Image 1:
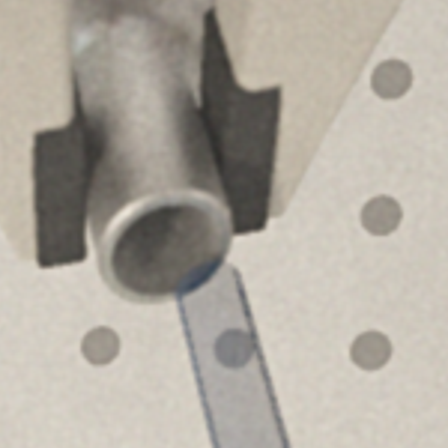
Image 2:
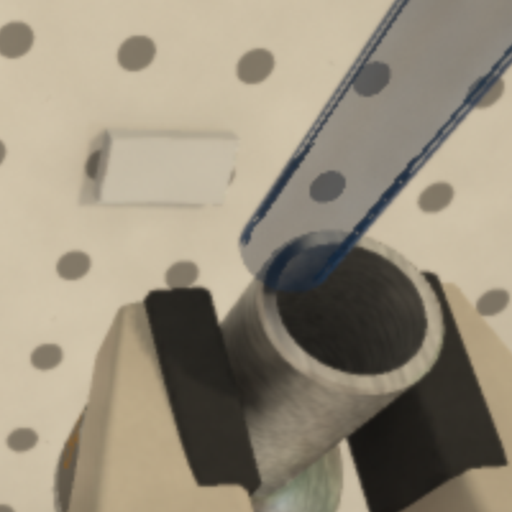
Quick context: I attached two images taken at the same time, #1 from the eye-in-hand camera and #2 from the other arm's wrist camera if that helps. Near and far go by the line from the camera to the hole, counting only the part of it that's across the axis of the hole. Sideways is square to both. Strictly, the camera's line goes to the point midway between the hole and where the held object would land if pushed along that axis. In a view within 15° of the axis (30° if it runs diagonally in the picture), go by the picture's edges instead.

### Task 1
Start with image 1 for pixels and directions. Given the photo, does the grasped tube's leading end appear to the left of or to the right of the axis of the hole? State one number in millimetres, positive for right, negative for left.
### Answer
3.4
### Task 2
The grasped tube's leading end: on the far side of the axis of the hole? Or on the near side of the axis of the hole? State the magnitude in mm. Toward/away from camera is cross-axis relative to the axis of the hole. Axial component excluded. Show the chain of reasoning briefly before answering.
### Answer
Image 1: leading end at x=208, y=289, hole at x=165, y=251
Image 2: leading end at x=285, y=251, hole at x=350, y=307
Let g be the gap along the axis, d the offset away from image 1's camera, and s the offset to the right in image 1
s ≈ 3.4 mm
In image 1 it looks 5.4 mm out along the axis: 0.64 g + 0.77 d - 0.01 s = 5.4
In image 2 it looks -6.7 mm across the axis (right is positive): -0.91 d - 0.42 s = -6.7
Solving: g = 1.5 mm, d = 5.8 mm
Answer: Far side, 5.8 mm
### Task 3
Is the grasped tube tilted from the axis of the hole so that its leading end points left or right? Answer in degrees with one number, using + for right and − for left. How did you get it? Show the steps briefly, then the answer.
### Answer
Leading end at x=208, y=289
20 mm back along its center line: x=242, y=415
If it were straight, that would be at x=242, y=415
The difference has a component of 0.0 px left
At about 10.11 px/mm, that's 0.0 / 10.11 = 0.0 mm
Its rear end leans asin(0.0 / 20) = 0° that way
Answer: 0
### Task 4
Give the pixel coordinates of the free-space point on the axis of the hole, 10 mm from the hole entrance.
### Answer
x=180, y=312
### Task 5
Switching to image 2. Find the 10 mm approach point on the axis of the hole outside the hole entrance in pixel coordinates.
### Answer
x=404, y=251
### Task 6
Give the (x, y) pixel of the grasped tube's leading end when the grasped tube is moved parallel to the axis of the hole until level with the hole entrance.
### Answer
x=278, y=259
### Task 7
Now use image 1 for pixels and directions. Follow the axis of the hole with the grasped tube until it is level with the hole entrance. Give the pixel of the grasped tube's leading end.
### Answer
x=205, y=279
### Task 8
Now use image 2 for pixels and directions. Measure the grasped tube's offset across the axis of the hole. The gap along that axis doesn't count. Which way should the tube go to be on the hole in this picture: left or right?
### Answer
right
